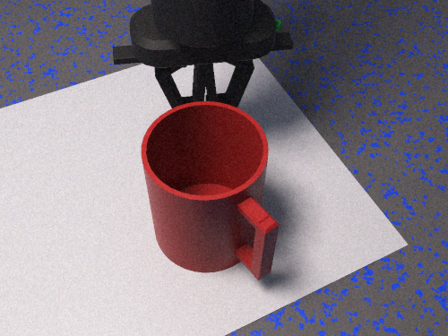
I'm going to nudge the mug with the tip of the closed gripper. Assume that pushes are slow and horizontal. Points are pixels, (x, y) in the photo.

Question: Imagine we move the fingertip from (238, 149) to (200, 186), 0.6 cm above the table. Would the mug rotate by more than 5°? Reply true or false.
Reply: true
